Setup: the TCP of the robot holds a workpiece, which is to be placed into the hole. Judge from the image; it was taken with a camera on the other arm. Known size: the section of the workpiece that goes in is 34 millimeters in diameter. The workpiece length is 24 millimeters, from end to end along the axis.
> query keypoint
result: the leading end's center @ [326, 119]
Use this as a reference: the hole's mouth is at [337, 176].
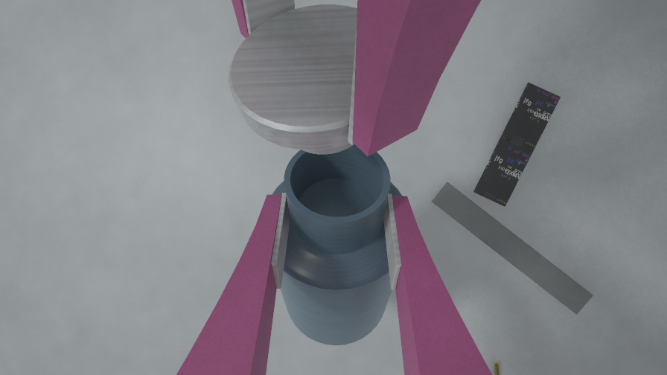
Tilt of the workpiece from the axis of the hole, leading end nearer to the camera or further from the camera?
Further

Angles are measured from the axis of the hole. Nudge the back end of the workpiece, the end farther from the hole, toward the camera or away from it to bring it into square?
Away from it

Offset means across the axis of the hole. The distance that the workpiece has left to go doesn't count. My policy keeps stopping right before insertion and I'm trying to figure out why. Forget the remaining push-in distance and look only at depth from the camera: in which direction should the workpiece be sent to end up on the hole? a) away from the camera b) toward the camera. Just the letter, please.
b

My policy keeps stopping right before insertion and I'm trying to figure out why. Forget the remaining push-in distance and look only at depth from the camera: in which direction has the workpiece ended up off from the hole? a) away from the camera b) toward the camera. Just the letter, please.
a
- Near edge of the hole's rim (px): [337, 216]
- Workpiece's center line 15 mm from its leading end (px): [319, 84]
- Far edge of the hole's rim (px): [336, 142]
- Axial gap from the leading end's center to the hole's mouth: 25.4 mm
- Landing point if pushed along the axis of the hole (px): [327, 169]
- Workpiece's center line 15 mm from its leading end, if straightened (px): [325, 80]
